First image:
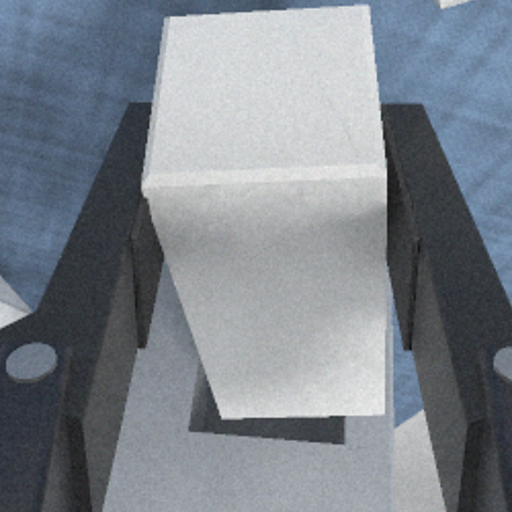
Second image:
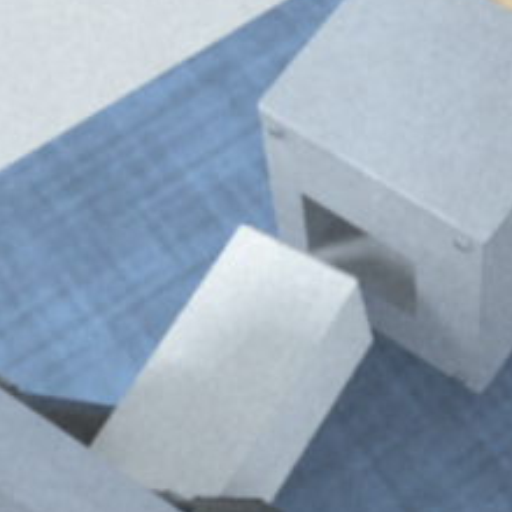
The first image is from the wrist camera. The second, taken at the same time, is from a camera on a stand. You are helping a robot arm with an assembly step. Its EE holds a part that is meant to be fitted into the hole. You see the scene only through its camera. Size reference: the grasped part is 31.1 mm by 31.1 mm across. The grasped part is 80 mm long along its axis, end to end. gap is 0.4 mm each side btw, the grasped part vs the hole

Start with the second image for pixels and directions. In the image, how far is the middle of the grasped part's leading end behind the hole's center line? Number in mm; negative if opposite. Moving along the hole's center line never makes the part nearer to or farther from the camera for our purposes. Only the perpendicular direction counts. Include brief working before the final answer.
The second image: tip at (311, 279), hole at (360, 257)
The first image: tip at (301, 341), hole at (272, 360)
Let g be the gap along the axis, d the offset away from the second image's camera, and s the offset to the right in the second image
s ≈ -5.9 mm
In the second image it looks 11.0 mm out along the axis: 0.94 g + 0.34 d = 11.0
In the first image it looks 3.4 mm out along the axis: 0.37 g + 0.84 d + 0.4 s = 3.4
Solving: g = 11.0 mm, d = 2.0 mm
Answer: +2.0

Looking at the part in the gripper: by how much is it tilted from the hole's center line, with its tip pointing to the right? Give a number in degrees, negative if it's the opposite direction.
-5

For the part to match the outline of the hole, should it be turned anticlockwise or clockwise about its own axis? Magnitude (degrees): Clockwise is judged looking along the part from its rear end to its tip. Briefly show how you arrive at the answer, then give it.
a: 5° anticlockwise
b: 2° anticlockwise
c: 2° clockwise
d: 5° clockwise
Across its tip, its midline runs from (259, 253) to (363, 305)
Matched to the hole, that would run from (258, 251) to (364, 307)
So it's rolled about 5° anticlockwise
Answer: d

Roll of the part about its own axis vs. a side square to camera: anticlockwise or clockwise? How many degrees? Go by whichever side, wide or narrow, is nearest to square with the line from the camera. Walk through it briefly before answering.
Across its tip, its midline runs from (259, 253) to (363, 305)
Square to the camera, that would run from (259, 245) to (362, 313)
So it's rolled about 21° anticlockwise
Answer: Anticlockwise, 21°
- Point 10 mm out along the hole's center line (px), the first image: (271, 341)
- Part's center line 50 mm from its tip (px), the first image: (281, 204)
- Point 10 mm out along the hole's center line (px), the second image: (335, 289)
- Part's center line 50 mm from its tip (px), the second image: (193, 458)
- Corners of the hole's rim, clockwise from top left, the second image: (300, 191), (415, 262), (417, 320), (308, 253)
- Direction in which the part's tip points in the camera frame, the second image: [0.50, -0.77, 0.41]
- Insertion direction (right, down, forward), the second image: [0.56, -0.72, 0.41]
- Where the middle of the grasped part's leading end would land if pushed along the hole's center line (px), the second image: (338, 244)
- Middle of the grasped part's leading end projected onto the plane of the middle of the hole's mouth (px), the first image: (301, 362)

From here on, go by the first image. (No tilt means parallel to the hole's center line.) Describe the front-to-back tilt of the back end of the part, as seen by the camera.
Leaning away from the camera

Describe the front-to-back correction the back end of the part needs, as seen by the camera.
Leaning toward the camera
